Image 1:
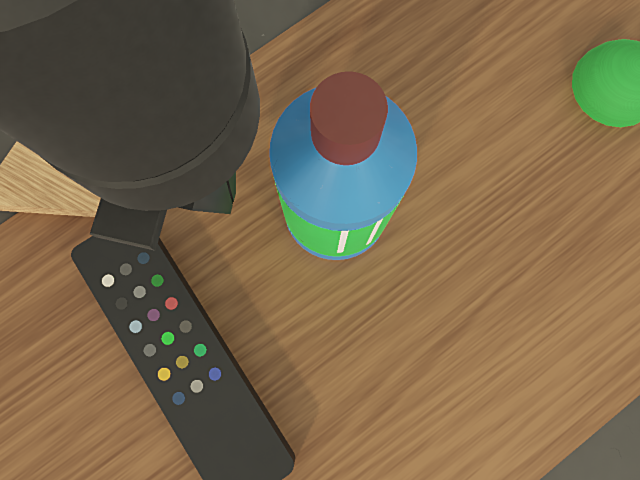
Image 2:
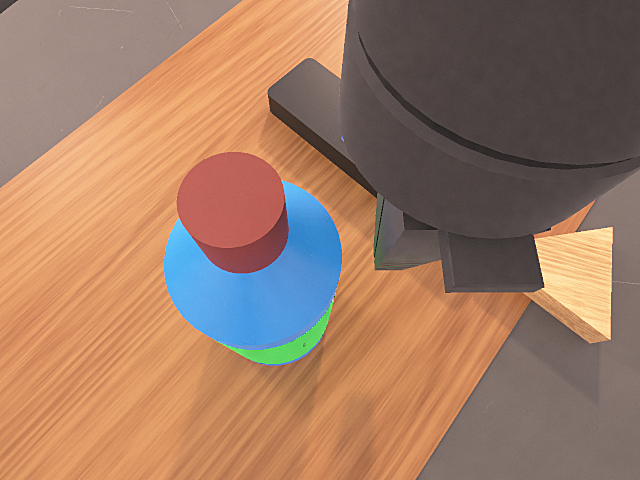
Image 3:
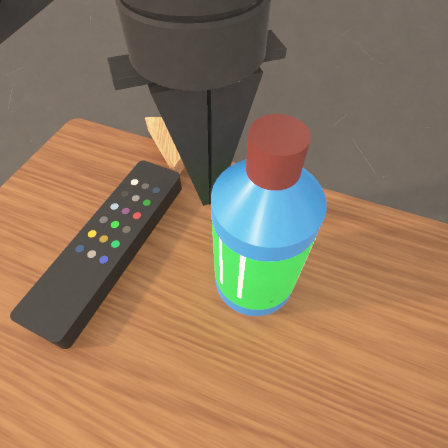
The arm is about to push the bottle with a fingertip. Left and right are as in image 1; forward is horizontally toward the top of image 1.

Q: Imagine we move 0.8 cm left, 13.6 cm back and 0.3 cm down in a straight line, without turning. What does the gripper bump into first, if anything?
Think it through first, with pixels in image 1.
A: Path of the gripper's tip: [221, 201] to [197, 456]
Height above the table: 4.0 cm to 3.7 cm
Nothing is in the way.
Answer: Nothing
